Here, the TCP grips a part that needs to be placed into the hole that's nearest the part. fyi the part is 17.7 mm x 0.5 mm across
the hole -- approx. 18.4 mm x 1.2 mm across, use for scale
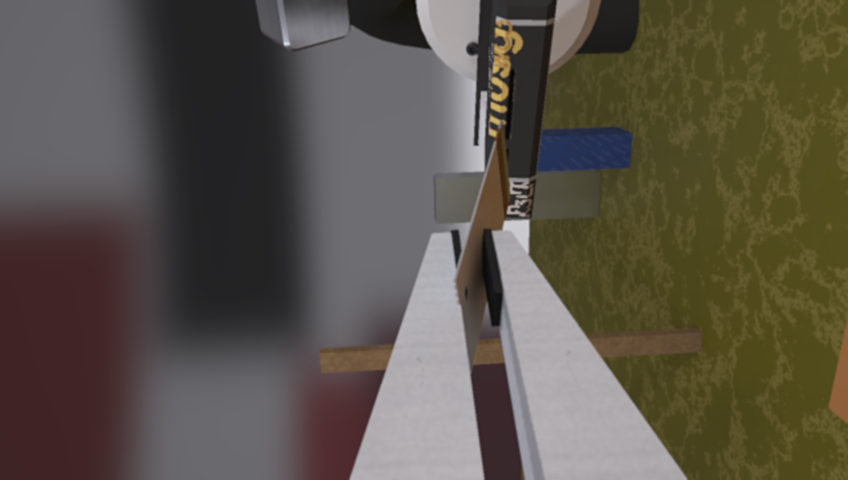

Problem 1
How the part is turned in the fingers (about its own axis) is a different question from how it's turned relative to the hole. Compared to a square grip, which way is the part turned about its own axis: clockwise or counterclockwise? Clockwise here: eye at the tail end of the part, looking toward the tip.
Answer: counterclockwise
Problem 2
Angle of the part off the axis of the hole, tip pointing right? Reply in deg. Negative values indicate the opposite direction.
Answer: 8
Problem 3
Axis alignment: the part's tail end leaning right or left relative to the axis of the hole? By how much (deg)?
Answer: 8° left
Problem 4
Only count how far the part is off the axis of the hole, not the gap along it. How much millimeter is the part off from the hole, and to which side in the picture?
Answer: 1.8 mm to the left
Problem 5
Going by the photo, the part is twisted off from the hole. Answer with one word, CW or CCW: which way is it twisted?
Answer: CCW
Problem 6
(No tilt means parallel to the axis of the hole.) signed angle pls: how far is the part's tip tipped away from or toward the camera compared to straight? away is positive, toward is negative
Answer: +4°
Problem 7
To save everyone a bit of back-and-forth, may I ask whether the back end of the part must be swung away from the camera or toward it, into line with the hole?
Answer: Away
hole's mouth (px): [510, 106]
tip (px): [505, 159]
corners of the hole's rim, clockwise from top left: [510, 69], [516, 69], [510, 140], [505, 139]
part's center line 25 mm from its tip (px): [489, 223]
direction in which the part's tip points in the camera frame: [0.22, -0.56, 0.80]
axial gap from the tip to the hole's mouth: 25.2 mm
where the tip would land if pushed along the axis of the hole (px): [502, 106]
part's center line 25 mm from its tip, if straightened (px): [509, 229]
